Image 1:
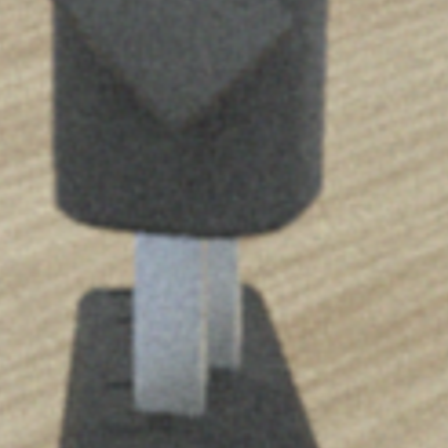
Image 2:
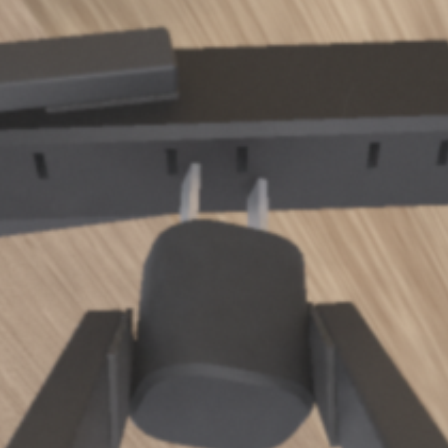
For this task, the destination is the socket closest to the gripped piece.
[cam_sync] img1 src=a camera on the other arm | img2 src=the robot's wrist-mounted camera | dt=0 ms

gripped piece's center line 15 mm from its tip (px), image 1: [190, 239]
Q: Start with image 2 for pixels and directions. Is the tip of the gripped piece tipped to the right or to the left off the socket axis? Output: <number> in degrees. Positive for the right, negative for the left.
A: 3
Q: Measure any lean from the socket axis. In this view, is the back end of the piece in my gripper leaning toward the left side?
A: Yes
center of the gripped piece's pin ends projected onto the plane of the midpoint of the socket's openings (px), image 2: [224, 178]
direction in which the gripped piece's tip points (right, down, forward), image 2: [0.03, -0.67, 0.74]
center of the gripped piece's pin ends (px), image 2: [224, 181]
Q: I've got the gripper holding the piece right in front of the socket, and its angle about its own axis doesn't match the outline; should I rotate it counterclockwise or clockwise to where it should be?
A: Rotate it 19° counterclockwise.
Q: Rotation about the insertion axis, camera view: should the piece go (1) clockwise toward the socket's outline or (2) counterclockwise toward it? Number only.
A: 2
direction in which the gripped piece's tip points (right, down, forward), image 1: [-0.01, 0.98, 0.20]
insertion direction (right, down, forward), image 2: [-0.02, -0.65, 0.76]
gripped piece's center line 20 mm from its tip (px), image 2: [222, 271]
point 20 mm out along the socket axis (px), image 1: [133, 198]
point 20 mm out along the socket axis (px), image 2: [209, 248]
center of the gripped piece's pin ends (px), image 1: [189, 388]
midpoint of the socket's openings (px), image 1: [138, 405]
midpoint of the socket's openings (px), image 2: [207, 160]
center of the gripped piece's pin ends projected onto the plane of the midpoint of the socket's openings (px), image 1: [189, 393]
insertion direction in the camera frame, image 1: [0.02, 0.99, 0.16]
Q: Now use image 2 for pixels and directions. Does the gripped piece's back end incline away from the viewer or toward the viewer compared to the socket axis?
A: away
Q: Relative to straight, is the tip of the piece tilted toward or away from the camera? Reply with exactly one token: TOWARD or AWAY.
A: TOWARD
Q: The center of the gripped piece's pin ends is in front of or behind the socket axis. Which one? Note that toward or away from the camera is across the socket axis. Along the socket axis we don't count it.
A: behind
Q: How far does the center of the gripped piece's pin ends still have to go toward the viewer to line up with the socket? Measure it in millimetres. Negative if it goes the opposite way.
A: 4.9
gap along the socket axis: 0.5 mm
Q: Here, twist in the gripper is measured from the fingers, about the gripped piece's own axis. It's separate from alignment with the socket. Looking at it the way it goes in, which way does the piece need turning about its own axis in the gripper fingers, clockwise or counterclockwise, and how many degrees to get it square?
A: 19° counterclockwise
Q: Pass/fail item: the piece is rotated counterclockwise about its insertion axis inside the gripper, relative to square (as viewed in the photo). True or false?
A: False
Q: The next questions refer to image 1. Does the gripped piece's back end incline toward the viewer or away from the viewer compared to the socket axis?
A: toward
